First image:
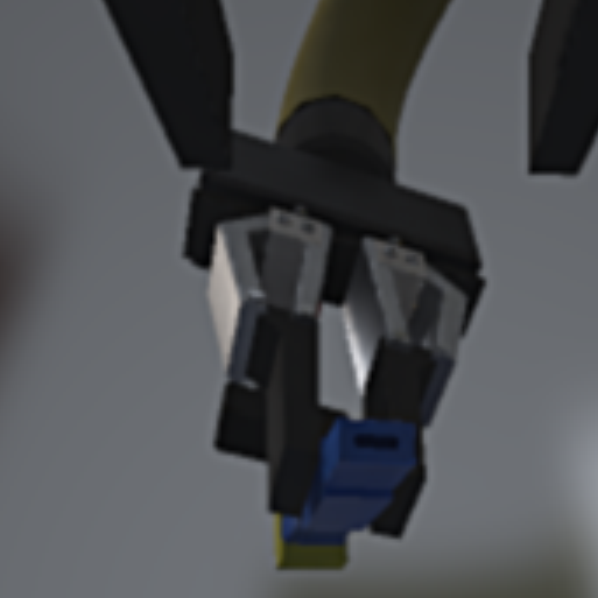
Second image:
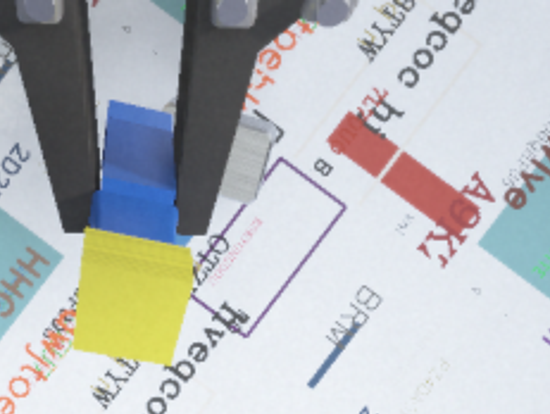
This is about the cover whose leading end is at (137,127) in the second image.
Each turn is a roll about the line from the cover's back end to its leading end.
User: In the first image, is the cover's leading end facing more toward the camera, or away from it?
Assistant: Toward
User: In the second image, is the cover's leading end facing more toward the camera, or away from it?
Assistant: Away
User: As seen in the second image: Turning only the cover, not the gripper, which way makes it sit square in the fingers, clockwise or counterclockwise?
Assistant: Counterclockwise
